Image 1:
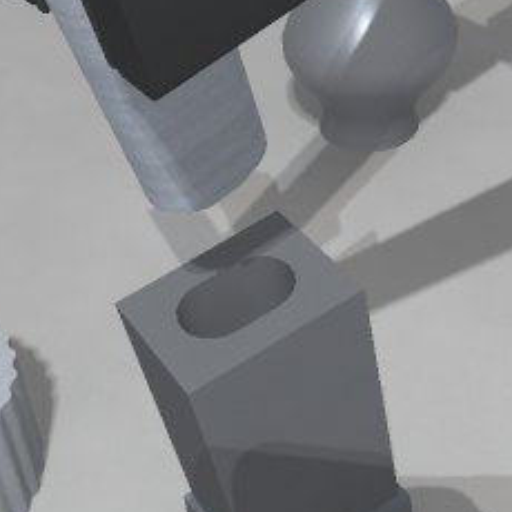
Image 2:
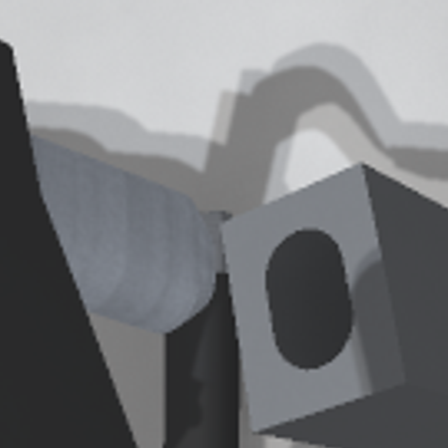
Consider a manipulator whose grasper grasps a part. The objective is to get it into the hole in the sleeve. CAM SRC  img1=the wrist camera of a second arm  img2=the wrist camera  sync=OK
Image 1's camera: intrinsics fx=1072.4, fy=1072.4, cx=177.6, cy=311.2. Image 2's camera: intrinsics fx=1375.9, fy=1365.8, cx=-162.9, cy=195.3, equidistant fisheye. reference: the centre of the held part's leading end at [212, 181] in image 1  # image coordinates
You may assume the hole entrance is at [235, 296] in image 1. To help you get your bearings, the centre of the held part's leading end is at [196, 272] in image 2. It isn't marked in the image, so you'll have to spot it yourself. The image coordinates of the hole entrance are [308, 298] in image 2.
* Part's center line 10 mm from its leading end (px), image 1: [192, 133]
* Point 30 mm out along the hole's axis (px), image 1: [187, 129]
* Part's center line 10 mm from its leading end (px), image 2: [127, 247]
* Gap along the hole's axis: 22 mm
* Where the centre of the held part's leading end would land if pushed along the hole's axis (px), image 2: [299, 307]
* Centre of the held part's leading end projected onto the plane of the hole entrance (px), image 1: [245, 299]
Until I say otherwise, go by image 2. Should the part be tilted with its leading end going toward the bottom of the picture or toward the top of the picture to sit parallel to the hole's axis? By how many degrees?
1° up
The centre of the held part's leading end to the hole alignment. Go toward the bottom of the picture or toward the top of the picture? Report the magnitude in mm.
1 mm up
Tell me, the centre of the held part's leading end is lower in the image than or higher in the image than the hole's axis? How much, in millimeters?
1 mm lower
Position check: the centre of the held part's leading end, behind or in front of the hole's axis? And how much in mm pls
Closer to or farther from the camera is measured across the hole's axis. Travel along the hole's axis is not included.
1 mm behind
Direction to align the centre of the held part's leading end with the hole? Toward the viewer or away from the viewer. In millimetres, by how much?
1 mm toward
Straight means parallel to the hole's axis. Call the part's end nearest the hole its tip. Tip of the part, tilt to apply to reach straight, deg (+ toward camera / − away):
-14°
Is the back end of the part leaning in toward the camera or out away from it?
away
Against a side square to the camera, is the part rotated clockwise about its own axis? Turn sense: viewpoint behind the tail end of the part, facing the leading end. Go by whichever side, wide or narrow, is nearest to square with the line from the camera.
No
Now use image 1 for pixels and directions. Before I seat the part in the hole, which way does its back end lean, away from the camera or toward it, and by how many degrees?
Toward the camera, by 14 degrees.
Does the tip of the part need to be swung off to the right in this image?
No.
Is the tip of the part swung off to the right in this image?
Yes.
